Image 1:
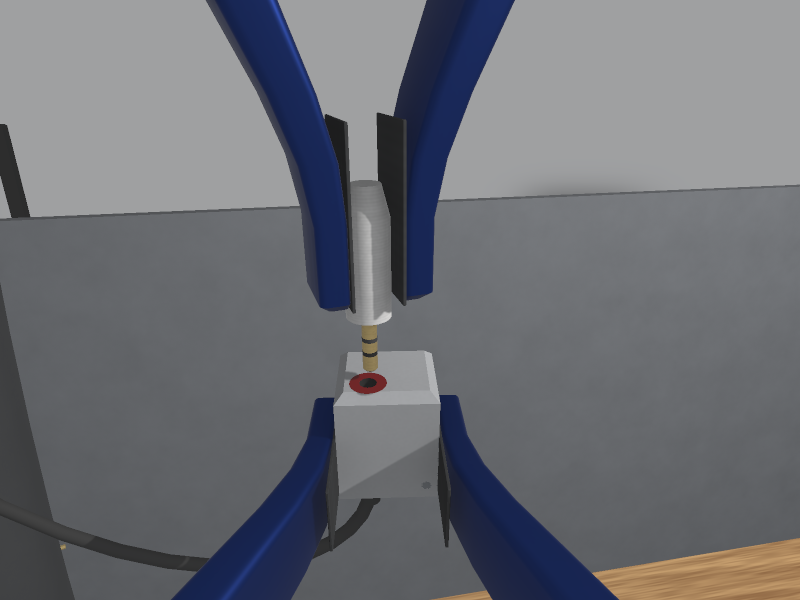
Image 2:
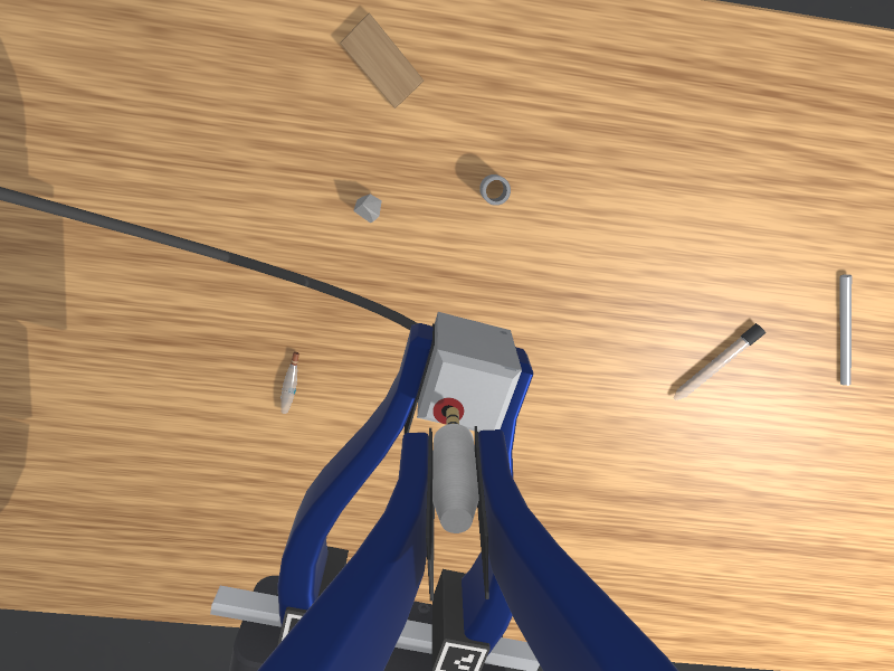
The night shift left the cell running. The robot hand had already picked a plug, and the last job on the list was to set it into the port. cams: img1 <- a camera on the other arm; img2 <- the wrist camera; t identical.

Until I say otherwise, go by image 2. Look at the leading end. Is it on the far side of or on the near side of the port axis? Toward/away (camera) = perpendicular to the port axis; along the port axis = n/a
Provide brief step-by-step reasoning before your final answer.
Image 2: leading end at (452, 411), port at (448, 411)
Image 1: leading end at (370, 369), port at (368, 383)
Let g be the gap along the axis, d the offset away from image 2's camera, and s the offset to the right in image 2
s ≈ 1.1 mm
In image 2 it looks 0.1 mm out along the axis: 0.52 g + 0.85 d - 0.01 s = 0.1
In image 1 it looks 3.2 mm out along the axis: 0.83 g - 0.53 d + 0.14 s = 3.2
Solving: g = 2.7 mm, d = -1.5 mm
Final answer: near side
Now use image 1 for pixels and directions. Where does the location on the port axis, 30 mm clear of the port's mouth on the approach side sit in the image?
(363, 261)
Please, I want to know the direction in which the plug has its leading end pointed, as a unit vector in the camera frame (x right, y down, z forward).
[0.00, 0.91, 0.42]
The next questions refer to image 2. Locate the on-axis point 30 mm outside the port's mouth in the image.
(450, 478)
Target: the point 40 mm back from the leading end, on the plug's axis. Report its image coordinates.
(456, 511)
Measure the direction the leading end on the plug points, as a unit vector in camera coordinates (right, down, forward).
[-0.01, -0.42, 0.91]
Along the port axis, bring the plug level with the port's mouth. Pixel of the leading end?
(452, 406)
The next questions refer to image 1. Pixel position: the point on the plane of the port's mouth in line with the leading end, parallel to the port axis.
(370, 378)
